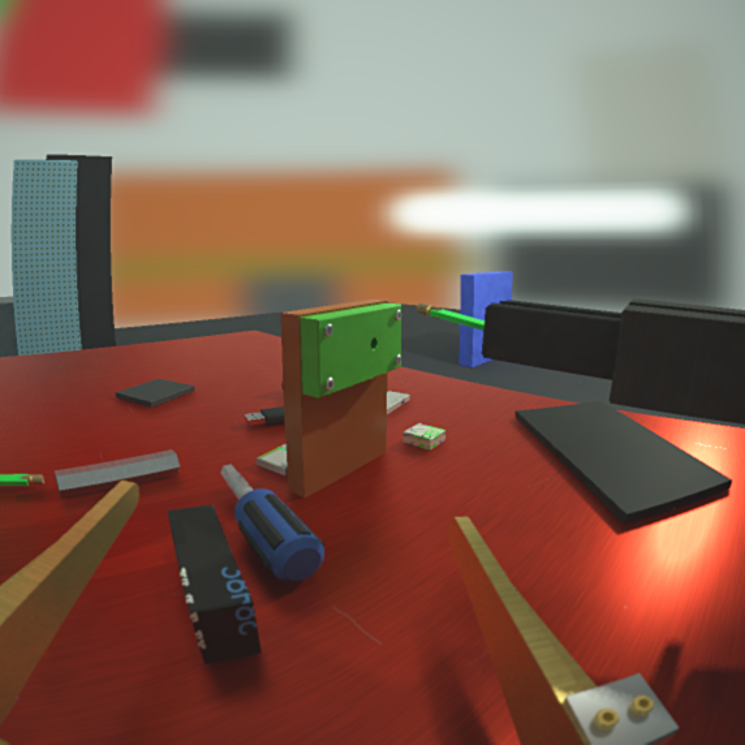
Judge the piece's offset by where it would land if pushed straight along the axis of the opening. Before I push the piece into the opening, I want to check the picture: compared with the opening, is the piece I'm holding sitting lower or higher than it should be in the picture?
higher
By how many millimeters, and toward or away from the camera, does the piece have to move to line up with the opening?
10.1 mm toward the camera.
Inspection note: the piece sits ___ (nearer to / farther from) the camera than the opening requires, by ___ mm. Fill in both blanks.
Farther from, 10.1 mm
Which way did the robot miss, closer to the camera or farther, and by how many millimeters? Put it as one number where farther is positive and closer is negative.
+10.1 mm
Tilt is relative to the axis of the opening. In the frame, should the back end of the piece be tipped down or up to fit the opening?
up
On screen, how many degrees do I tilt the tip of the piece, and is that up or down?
10°, down
